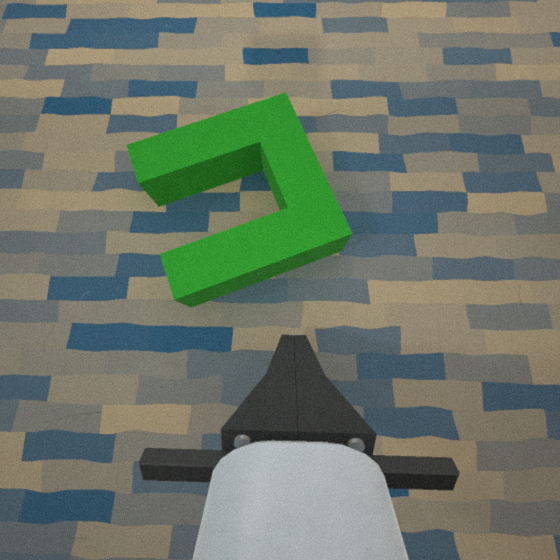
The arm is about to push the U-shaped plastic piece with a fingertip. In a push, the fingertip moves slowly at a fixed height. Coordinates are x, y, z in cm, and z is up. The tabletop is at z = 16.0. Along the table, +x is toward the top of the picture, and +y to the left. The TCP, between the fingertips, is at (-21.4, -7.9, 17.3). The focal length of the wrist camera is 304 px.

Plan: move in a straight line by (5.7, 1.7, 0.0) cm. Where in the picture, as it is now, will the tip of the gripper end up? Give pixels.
(262, 243)

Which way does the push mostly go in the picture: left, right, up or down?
up

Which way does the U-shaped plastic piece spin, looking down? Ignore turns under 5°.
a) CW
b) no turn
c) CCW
b

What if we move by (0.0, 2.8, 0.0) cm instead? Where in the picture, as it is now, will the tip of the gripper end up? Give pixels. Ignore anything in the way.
(241, 342)

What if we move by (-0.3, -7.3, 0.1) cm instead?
(431, 347)

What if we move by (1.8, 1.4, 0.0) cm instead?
(267, 310)
